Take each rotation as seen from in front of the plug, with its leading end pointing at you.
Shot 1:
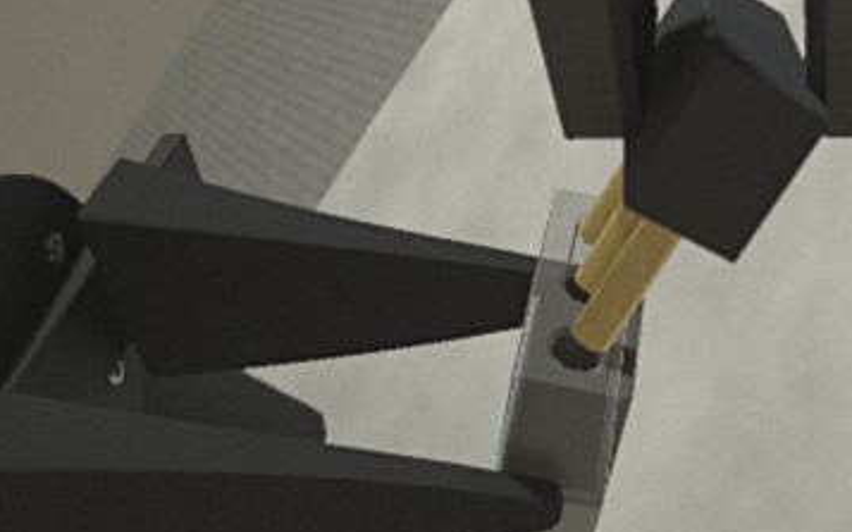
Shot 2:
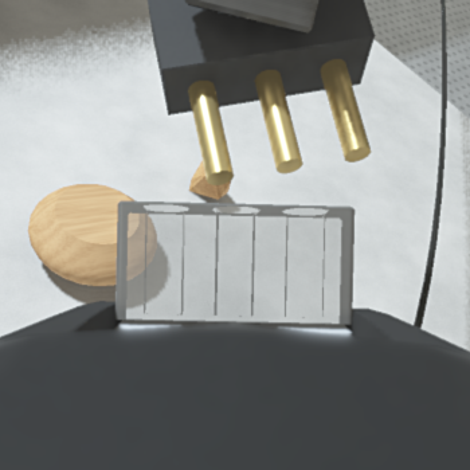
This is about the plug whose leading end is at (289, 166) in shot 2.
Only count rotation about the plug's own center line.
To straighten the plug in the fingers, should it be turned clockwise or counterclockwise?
Counterclockwise
